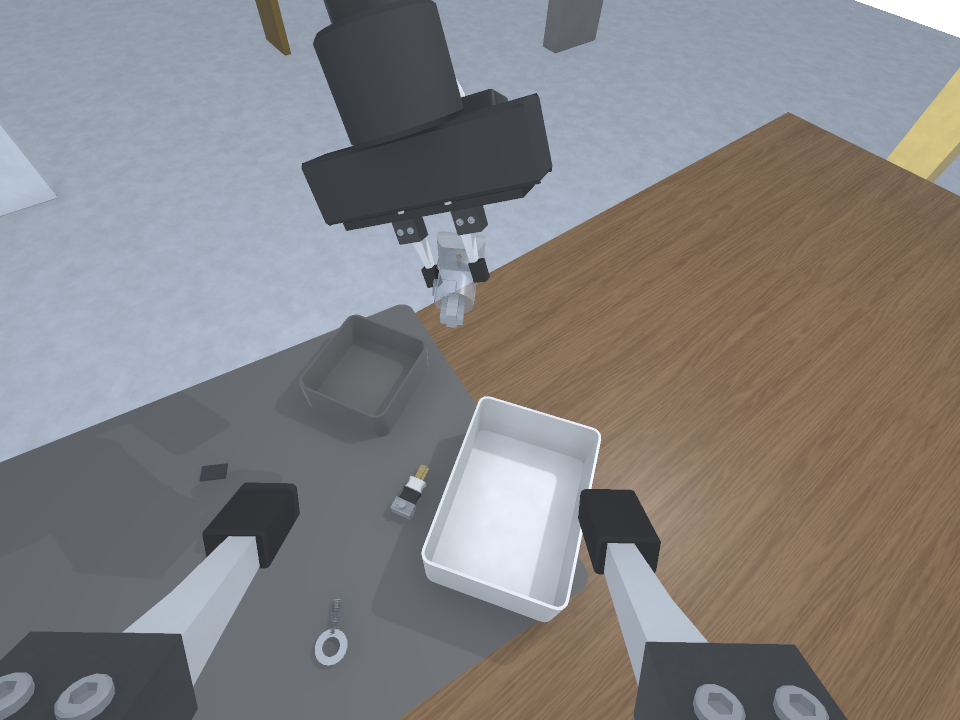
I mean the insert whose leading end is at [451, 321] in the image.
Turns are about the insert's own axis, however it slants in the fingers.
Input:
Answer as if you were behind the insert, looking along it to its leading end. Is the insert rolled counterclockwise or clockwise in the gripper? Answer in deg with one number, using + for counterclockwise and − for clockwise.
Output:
26
